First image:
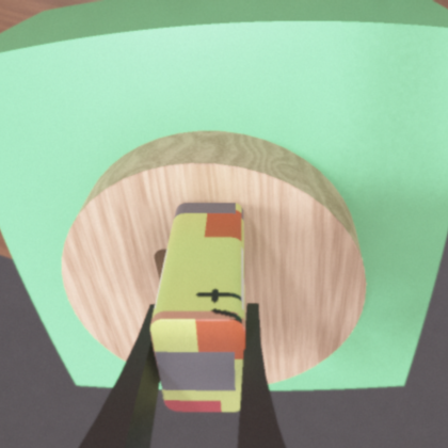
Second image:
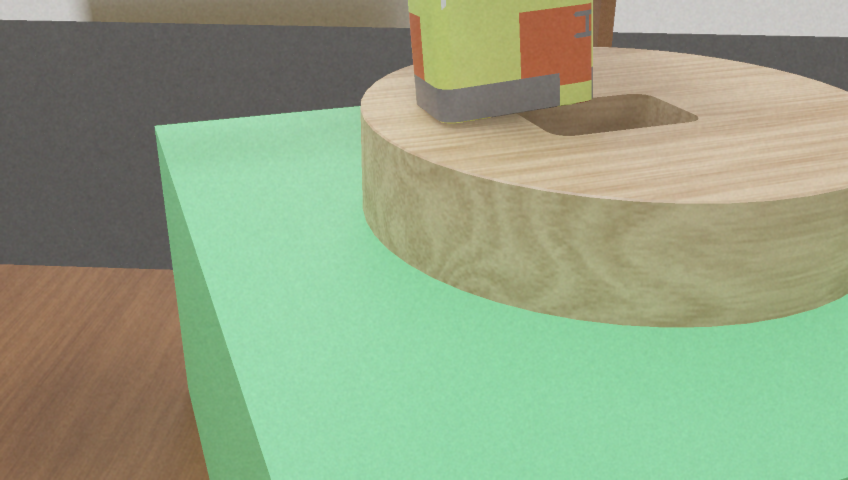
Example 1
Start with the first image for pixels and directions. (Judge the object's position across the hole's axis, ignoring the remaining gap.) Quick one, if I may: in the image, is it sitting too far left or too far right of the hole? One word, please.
right
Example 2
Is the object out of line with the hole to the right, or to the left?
right
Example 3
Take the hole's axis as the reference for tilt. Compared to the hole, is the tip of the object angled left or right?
Left.
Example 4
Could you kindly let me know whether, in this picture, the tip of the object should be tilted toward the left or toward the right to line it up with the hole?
The tip should be tilted toward the right.
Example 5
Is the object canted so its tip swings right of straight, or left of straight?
Left
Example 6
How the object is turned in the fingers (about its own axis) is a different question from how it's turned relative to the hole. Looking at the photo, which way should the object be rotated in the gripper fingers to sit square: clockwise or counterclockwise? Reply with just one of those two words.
counterclockwise
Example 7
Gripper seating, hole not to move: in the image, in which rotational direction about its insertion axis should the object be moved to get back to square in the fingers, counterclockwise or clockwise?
Counterclockwise
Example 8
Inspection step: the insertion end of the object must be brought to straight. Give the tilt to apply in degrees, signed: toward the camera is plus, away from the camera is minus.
5°
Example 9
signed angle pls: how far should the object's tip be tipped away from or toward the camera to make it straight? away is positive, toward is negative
-5°
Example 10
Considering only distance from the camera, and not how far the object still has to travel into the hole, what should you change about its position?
Move it farther from the camera
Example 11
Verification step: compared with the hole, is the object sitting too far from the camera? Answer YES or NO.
NO
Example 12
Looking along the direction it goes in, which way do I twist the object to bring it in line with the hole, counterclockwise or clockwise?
Twist it 4° counterclockwise.
